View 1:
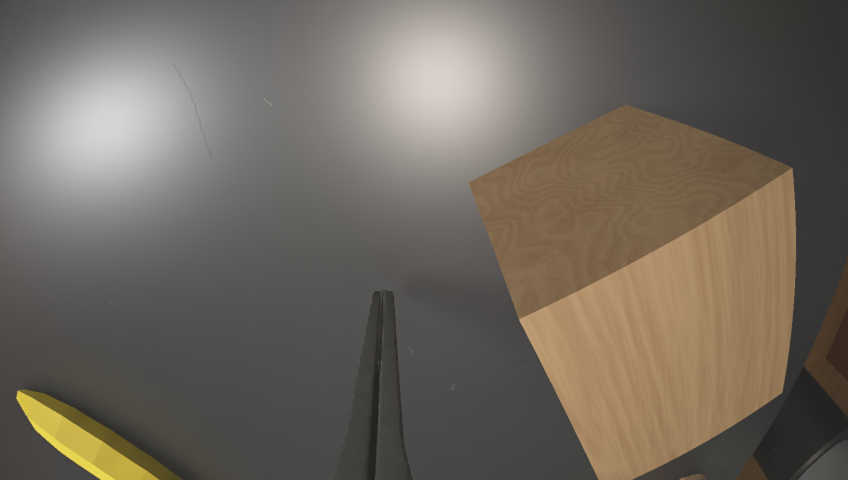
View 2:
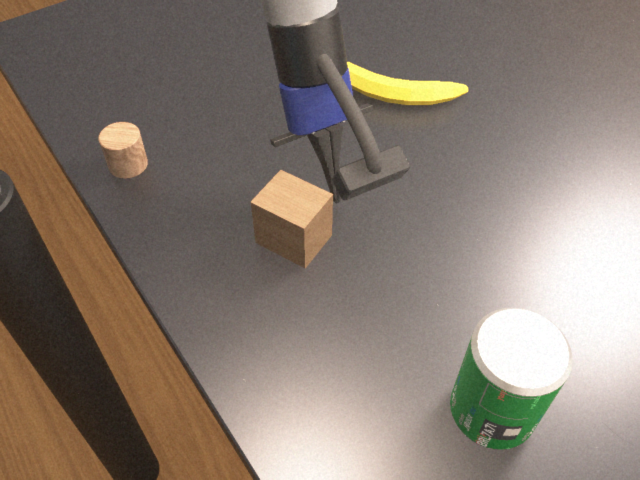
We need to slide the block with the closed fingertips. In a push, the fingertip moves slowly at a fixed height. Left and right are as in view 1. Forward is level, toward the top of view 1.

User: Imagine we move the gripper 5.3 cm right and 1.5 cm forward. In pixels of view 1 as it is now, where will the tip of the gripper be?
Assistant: (566, 249)

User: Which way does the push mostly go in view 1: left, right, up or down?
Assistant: right

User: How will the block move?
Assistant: It slides along with almost no turn.

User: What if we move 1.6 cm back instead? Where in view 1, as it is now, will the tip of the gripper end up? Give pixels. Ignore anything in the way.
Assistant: (386, 340)
